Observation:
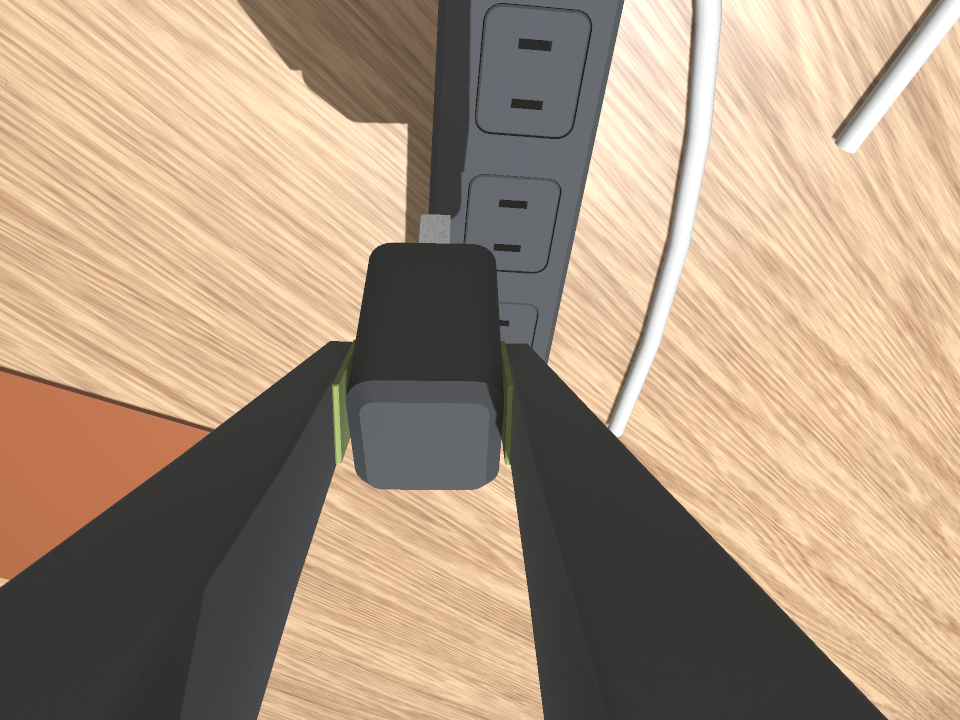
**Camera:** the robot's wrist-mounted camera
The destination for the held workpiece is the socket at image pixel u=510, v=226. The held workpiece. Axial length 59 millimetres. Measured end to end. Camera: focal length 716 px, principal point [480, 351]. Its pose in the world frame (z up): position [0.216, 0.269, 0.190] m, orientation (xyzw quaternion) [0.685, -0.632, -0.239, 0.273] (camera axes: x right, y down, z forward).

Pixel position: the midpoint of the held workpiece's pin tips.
[436, 241]
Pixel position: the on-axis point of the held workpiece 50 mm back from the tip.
[427, 407]
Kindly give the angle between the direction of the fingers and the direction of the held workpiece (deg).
25 deg
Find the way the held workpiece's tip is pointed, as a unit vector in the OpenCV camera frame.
[-0.02, -0.68, 0.74]
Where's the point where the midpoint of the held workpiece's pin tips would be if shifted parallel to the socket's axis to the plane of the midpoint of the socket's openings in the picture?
[438, 198]
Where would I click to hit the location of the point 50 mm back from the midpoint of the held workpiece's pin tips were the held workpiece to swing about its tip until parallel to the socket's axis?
[427, 407]
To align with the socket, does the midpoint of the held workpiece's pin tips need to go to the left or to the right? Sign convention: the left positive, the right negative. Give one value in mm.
-17.3
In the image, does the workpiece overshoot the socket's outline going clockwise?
No.
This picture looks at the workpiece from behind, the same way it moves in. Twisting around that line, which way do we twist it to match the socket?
Clockwise.
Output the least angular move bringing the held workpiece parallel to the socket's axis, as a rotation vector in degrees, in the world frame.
[0, 0, 0]
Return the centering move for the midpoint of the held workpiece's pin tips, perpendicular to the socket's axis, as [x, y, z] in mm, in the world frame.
[-6.4, -18.1, 0.0]
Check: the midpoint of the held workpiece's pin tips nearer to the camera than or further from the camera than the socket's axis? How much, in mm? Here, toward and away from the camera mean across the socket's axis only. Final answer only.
nearer, 8.2 mm
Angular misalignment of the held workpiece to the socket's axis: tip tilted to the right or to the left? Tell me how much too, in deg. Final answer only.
0 deg
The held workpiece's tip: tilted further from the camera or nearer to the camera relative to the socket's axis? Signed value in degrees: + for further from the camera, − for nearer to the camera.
0
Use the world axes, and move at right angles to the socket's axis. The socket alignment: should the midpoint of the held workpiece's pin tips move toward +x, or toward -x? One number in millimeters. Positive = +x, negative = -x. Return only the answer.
-6.4
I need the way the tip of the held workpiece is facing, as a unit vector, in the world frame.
[0.00, 0.00, -1.00]
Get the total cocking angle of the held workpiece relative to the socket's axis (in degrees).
0 deg
